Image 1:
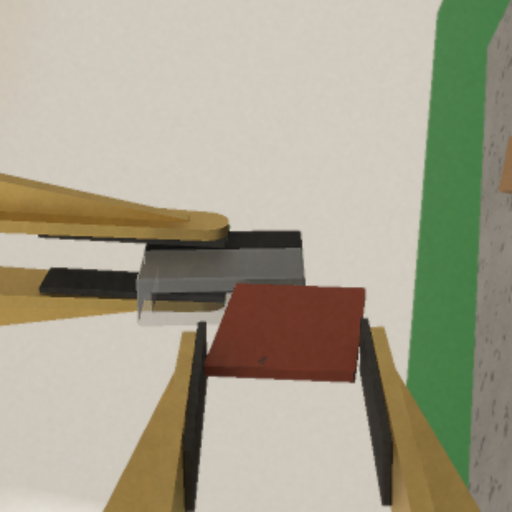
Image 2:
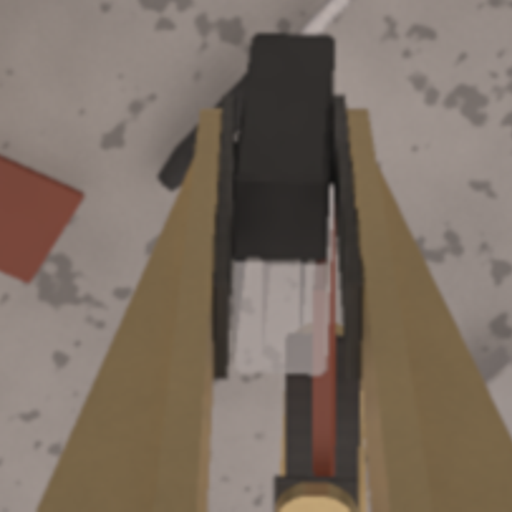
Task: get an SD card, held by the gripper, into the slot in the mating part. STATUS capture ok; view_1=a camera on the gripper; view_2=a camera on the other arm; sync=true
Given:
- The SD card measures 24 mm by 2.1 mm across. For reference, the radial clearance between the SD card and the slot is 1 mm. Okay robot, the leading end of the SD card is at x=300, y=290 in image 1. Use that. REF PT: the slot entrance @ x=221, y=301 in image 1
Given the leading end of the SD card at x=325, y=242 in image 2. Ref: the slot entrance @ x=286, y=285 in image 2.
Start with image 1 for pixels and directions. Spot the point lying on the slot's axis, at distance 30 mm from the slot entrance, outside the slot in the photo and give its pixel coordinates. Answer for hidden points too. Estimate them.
x=214, y=382
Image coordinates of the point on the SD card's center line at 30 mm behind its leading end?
x=280, y=368
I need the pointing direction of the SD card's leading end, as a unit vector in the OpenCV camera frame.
[0.10, -0.26, 0.96]
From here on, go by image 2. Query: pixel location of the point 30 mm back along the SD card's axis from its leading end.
x=325, y=462
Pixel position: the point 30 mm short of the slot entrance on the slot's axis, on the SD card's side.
x=286, y=497
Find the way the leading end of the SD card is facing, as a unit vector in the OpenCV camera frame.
[-0.01, -0.98, -0.21]
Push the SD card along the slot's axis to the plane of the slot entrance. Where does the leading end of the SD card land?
x=325, y=212
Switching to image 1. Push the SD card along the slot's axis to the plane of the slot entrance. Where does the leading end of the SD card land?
x=300, y=280
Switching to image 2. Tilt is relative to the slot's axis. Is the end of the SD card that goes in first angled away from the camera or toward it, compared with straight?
away
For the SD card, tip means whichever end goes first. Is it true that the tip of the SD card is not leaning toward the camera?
Yes
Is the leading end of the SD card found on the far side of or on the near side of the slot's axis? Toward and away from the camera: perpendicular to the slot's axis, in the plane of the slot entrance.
Far side
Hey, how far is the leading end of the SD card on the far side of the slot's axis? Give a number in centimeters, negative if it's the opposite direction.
1.47
